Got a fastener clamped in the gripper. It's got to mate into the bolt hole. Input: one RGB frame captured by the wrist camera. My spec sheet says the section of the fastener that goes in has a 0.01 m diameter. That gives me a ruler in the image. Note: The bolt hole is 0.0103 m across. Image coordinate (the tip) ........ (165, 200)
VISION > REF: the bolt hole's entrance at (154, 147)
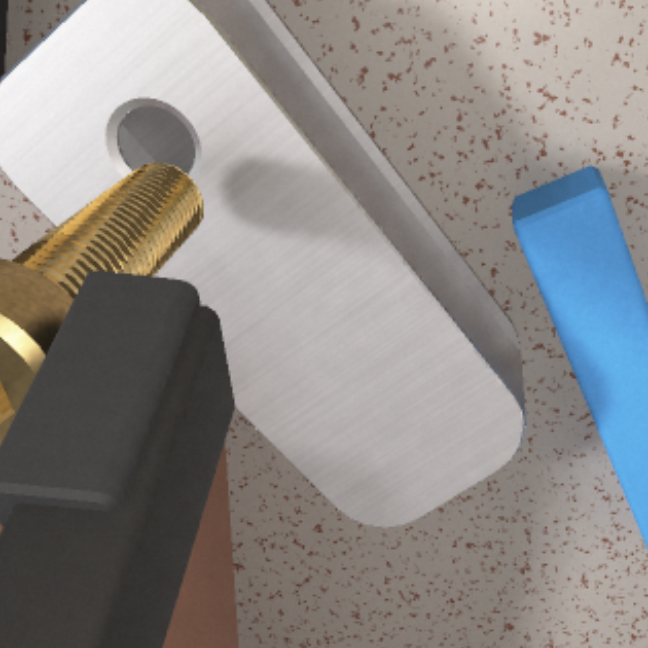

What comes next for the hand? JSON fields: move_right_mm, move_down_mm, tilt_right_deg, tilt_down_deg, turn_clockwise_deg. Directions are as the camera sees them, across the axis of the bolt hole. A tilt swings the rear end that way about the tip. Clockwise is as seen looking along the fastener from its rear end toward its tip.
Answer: {"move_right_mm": -3.6, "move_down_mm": -4.6, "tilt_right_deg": 0, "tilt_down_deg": 0, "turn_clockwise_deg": 0}
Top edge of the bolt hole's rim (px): (145, 107)
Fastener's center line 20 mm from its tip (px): (107, 253)
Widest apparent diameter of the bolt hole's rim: 87 px
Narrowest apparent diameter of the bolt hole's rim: 70 px
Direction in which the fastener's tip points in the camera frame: [-0.02, -0.52, 0.85]
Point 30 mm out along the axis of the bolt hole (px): (58, 212)
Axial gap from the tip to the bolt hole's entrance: 9.2 mm
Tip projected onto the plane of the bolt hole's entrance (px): (187, 181)
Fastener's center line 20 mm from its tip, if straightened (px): (105, 251)
